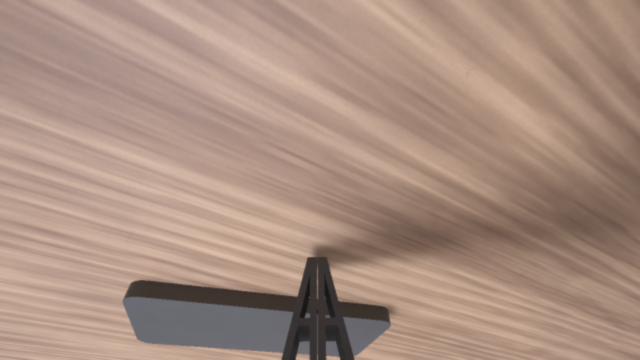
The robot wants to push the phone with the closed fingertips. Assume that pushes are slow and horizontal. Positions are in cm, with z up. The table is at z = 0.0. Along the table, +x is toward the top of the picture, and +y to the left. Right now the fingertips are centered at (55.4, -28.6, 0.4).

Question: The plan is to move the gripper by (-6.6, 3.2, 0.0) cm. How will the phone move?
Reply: It slides along with almost no turn.

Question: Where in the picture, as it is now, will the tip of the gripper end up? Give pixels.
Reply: (263, 324)

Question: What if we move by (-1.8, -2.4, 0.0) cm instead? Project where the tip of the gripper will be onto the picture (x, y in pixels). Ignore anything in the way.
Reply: (365, 285)

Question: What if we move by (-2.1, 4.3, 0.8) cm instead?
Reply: (226, 306)

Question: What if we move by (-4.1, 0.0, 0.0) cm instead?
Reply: (317, 305)

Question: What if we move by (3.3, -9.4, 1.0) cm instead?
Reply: (584, 240)

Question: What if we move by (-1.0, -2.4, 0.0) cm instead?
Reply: (368, 276)
